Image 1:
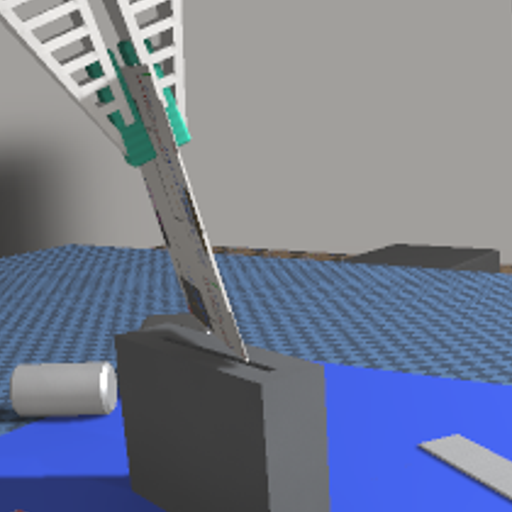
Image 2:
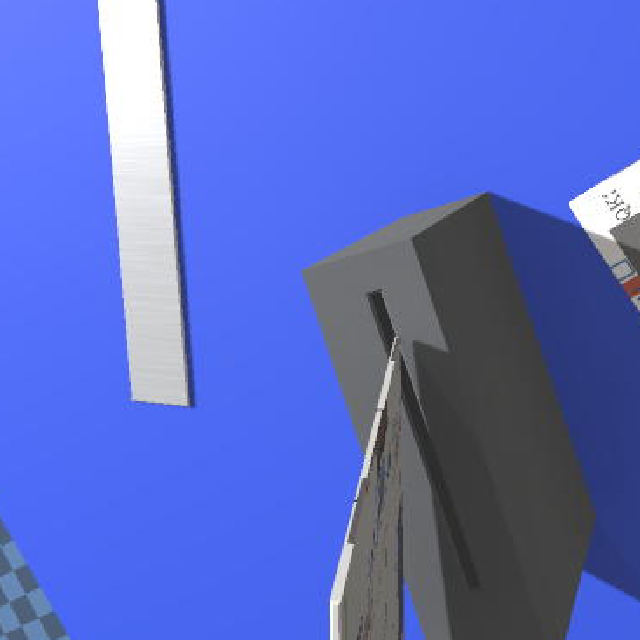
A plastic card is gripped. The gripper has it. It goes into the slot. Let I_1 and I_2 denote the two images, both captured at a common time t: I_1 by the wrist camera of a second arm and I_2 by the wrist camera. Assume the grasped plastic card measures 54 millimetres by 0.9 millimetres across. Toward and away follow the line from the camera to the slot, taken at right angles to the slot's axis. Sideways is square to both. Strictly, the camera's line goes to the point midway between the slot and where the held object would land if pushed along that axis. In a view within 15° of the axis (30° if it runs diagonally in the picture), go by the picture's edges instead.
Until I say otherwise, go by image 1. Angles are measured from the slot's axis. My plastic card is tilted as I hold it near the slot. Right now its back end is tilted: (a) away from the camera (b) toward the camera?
b

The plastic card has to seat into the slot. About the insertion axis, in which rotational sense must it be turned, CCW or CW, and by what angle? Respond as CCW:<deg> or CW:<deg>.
CCW:18

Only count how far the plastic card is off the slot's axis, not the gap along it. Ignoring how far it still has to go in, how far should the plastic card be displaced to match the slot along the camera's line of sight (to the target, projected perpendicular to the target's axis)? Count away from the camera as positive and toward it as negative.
-8 mm

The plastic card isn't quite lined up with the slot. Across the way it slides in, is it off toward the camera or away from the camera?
away

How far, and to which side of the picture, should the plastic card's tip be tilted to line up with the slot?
14° to the left

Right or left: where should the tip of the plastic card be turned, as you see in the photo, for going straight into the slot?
left

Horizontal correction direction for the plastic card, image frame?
left

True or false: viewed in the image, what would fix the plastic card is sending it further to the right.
False

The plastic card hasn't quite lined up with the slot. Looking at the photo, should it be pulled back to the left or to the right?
It should be pulled back to the left.
